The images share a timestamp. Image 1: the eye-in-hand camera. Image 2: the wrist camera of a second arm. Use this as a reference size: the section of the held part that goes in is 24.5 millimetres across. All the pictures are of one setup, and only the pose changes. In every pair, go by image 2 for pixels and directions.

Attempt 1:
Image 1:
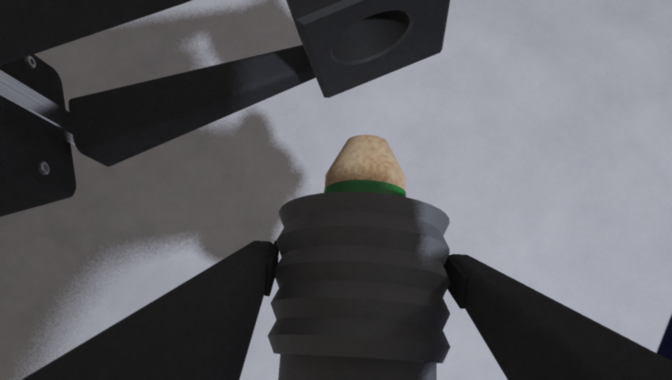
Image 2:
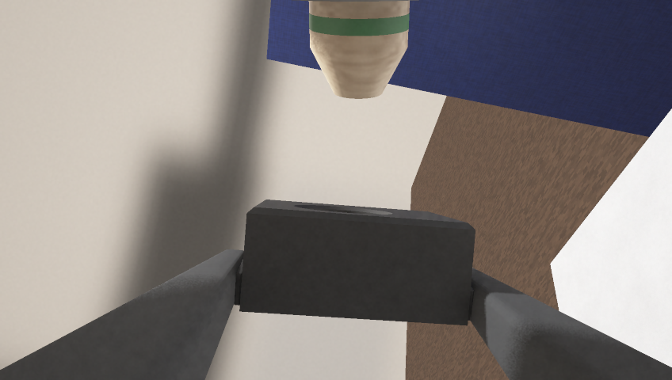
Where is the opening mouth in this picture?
(342, 209)
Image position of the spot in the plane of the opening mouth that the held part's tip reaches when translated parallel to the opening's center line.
(348, 212)

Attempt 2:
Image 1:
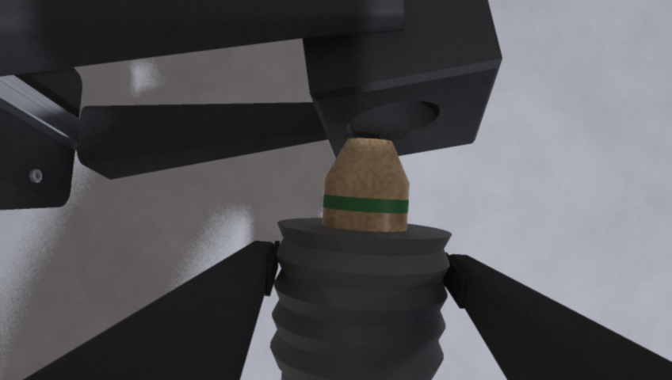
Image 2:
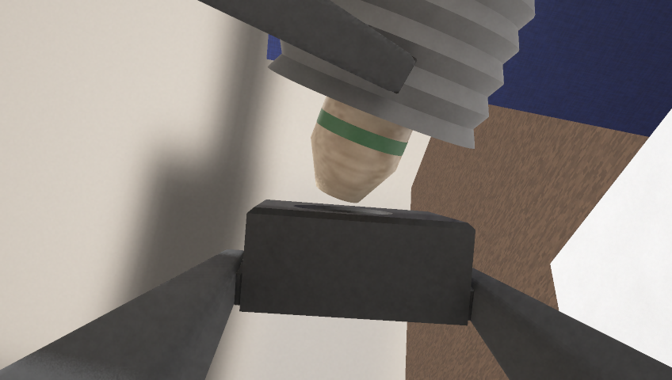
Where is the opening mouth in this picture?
(342, 209)
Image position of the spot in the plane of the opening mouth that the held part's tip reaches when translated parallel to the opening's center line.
(336, 210)
